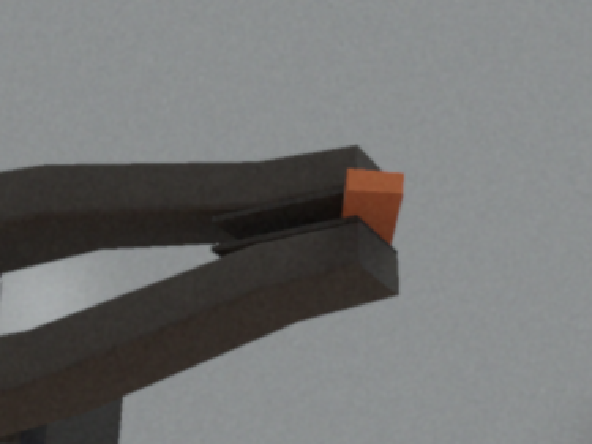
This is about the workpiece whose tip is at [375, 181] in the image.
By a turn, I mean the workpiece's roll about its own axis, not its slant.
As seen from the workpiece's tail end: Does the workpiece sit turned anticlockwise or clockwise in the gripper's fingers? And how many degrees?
3.7° anticlockwise
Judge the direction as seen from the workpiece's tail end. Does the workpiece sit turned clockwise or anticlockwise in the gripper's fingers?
Anticlockwise
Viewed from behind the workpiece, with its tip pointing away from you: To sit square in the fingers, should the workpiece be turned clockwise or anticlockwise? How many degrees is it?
3.7° clockwise
